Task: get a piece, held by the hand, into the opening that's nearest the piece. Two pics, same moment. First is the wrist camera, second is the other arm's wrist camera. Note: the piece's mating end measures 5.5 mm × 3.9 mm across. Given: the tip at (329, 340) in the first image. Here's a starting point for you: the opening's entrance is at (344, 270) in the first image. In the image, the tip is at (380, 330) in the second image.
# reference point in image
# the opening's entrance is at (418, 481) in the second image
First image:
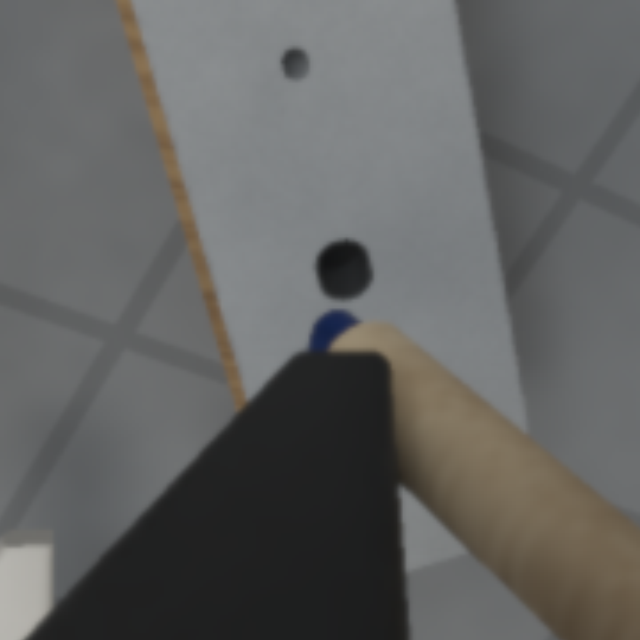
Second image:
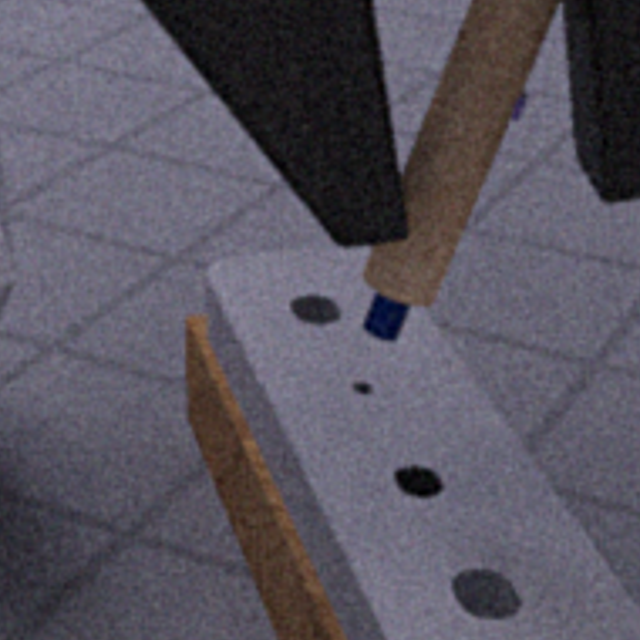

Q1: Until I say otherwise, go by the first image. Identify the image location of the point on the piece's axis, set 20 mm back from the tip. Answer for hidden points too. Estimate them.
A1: (483, 478)

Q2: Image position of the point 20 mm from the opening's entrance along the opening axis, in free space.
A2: (398, 414)

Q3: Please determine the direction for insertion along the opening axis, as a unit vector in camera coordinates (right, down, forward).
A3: [-0.19, -0.45, 0.87]

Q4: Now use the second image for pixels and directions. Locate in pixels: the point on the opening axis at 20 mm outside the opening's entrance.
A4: (431, 311)

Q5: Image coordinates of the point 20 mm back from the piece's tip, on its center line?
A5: (453, 152)

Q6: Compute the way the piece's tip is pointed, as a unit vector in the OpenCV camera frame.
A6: [-0.35, 0.85, 0.39]

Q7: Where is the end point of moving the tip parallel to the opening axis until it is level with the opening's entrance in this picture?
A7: (373, 460)

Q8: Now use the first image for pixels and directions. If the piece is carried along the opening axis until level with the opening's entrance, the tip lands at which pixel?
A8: (293, 233)

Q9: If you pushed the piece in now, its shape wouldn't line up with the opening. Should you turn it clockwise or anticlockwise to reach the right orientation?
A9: Turn it anticlockwise.

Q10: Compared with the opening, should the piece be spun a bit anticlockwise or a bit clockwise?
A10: anticlockwise

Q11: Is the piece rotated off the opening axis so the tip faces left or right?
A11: left

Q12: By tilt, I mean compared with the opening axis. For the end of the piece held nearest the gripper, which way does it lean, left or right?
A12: right

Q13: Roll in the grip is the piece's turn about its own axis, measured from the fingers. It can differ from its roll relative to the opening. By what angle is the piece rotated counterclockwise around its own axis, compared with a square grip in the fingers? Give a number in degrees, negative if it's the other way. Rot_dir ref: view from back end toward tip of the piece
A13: -12

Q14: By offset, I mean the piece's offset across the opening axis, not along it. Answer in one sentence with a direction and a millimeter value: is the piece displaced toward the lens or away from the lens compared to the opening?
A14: It is displaced 5.4 mm toward the lens.

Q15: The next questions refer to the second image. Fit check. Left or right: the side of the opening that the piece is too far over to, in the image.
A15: Left
